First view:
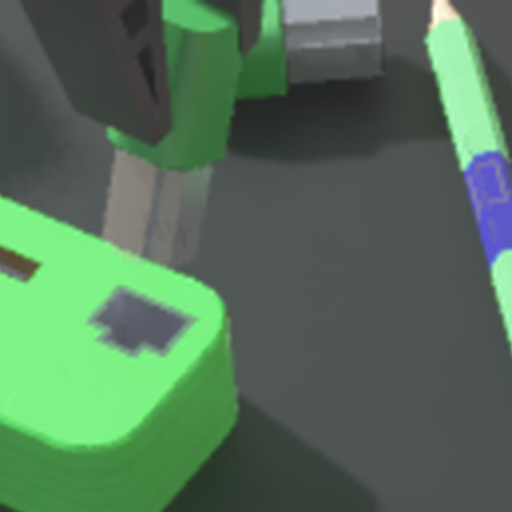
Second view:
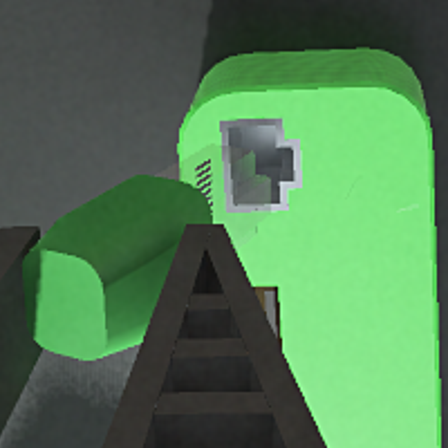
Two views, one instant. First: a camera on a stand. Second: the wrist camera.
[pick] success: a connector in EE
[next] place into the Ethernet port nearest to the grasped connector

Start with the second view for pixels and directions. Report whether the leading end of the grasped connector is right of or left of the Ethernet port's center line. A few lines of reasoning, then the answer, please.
Tip at [234, 188], Ethernet port at [254, 165]
Gap along the axis ≈ 12.9 mm
Pushed straight in, it lands at [243, 154]
Its miss has a component of 13.0 px left
Scale that way ≈ 7.04 px/mm
Offset = 13.0 / 7.04 = 1.8 mm
Final answer: Left

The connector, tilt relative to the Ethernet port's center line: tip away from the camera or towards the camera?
Towards

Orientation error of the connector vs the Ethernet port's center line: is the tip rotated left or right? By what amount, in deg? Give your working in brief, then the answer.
Tip at [234, 188]
30 mm back along its center line: [89, 287]
If it were straight, that would be at [206, 298]
The difference has a component of 118.9 px left
At about 9.6 px/mm, that's 118.9 / 9.6 = 12.4 mm
Its tail end leans asin(12.4 / 30) = 24° that way, so its tip points right
Final answer: Right, 24°

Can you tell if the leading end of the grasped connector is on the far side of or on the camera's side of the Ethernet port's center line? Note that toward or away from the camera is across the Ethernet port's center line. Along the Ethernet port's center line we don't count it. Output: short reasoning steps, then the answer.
The second view: tip at [234, 188], Ethernet port at [254, 165]
The first view: tip at [148, 251], Ethernet port at [141, 320]
Let g be the gap along the axis, d the offset away from the second view's camera, and s the offset to the right in the second view
s ≈ -1.8 mm
In the second view it looks 3.4 mm out along the axis: 0.36 g + 0.93 d + 0.02 s = 3.4
In the first view it looks 9.1 mm out along the axis: 0.71 g + 0.58 d - 0.38 s = 9.1
Solving: g = 12.9 mm, d = -1.3 mm
Final answer: Camera's side
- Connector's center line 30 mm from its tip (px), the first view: [184, 43]
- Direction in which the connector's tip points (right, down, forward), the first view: [-0.19, 0.78, 0.59]
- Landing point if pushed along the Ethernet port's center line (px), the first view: [157, 318]

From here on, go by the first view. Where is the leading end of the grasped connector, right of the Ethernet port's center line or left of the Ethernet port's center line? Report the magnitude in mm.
Right, 2.3 mm

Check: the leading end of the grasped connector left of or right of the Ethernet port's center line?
Right
